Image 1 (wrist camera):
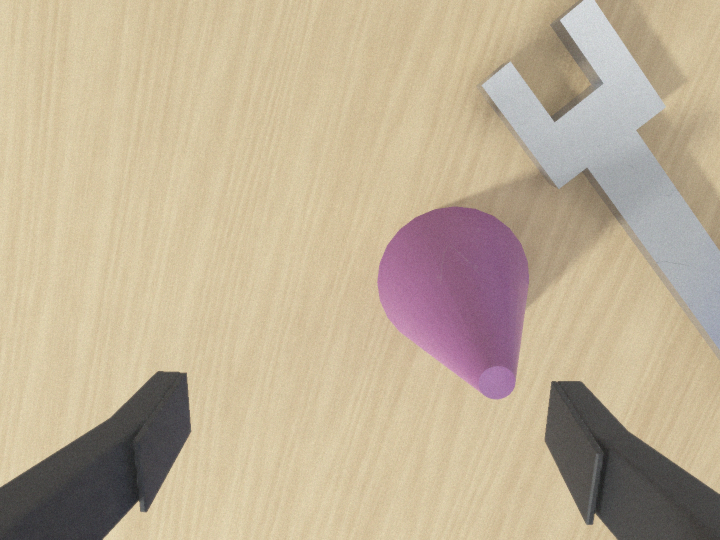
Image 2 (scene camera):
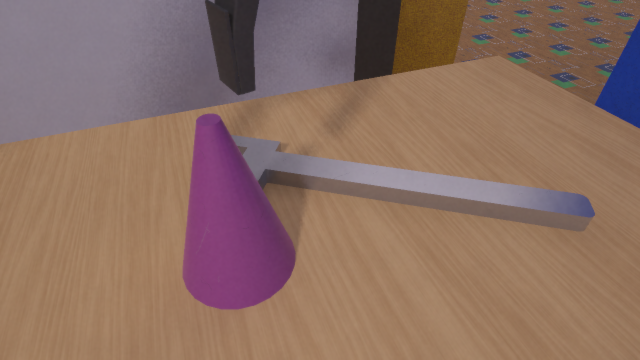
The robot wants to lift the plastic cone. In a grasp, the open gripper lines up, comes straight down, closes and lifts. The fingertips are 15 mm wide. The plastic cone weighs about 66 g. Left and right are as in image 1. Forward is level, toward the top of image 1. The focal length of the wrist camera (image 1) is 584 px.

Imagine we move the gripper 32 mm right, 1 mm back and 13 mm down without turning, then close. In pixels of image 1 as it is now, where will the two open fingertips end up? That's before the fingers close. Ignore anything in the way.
[337, 381] and [666, 389]

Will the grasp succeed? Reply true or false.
true
